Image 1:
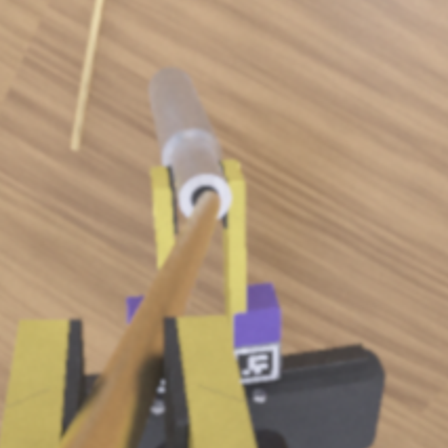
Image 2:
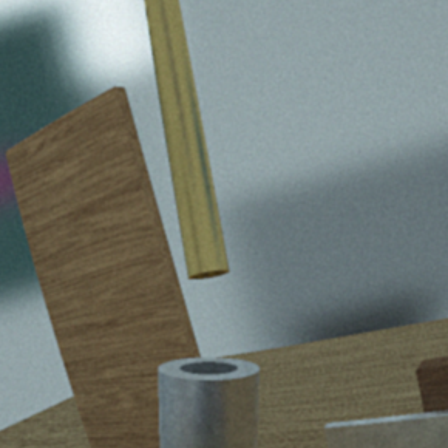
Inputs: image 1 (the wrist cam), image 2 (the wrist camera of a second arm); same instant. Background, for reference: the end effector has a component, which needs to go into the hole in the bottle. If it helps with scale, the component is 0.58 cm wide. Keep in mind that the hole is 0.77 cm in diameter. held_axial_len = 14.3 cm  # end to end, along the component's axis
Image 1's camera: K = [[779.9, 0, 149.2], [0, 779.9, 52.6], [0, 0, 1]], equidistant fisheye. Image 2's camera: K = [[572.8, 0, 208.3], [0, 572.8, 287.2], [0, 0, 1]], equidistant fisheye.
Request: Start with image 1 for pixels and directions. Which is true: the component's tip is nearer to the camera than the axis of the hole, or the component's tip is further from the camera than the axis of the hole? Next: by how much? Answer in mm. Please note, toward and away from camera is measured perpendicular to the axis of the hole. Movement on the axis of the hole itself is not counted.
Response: nearer, 3 mm
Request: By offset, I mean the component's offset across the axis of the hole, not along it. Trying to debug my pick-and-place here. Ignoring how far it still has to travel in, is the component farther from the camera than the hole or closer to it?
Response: Closer
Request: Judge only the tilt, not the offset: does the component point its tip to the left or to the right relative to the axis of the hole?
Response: right
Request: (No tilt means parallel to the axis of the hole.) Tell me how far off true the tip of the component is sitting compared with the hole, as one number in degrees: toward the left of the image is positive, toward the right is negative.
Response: -6°
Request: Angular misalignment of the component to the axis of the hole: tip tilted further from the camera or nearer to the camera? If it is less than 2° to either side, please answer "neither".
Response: further
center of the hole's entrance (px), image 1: (205, 198)
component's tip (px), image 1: (210, 203)
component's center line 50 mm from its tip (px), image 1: (191, 246)
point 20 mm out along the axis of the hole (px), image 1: (214, 229)
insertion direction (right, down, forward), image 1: [-0.04, -0.18, 0.98]
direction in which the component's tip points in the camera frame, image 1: [0.14, 0.04, 0.99]
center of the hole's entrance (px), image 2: (208, 367)
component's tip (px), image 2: (208, 274)
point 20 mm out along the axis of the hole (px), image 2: (208, 214)
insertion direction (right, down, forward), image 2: [0.00, 1.00, 0.08]
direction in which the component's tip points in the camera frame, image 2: [0.17, 0.97, -0.15]
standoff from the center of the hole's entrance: 12 mm
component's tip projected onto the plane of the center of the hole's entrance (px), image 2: (208, 362)
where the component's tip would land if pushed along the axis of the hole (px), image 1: (204, 185)
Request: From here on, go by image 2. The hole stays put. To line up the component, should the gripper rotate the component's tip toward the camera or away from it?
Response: Rotate the tip 13° away from the camera.
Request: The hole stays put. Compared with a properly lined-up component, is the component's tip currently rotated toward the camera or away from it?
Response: The tip is rotated 13° toward the camera.
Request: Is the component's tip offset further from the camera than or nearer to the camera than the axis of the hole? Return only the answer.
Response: further
